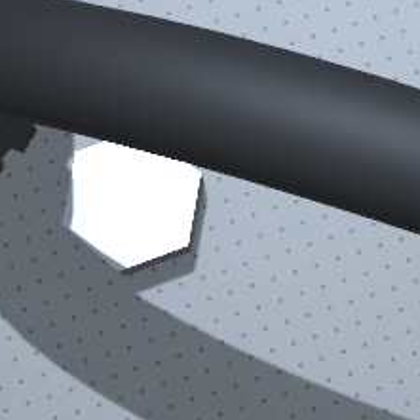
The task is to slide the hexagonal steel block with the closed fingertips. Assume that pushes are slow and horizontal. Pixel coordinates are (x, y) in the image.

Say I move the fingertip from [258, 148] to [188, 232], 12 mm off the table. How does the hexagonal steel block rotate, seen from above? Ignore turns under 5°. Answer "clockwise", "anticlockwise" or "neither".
clockwise
